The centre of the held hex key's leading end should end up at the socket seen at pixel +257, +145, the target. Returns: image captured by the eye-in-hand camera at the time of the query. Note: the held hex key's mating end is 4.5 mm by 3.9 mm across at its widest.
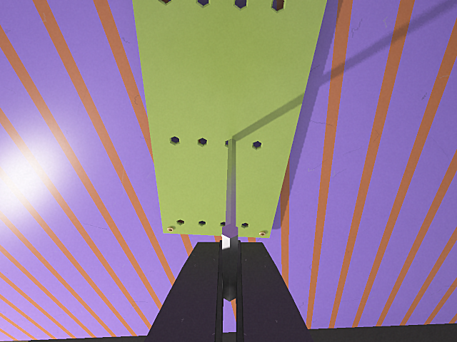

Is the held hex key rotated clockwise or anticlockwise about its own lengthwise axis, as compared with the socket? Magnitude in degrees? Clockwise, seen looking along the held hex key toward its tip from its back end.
Can't tell exactly from this view: probably between 2 deg clockwise and 32 deg anticlockwise. I'd look again from closer, or from another side.
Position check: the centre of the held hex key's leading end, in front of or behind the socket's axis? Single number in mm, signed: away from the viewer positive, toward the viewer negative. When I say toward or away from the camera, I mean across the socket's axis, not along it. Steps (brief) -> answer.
Tip at (232, 141), socket at (257, 145)
Gap along the axis ≈ 1.2 mm
Pushed straight in, it lands at (232, 140)
Its miss has a component of 6.5 px toward the viewer
Scale that way ≈ 1.59 px/mm
Offset = 6.5 / 1.59 = 4.1 mm
Answer: -4.1
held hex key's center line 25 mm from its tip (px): (231, 172)
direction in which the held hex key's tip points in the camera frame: [0.02, -0.64, 0.77]
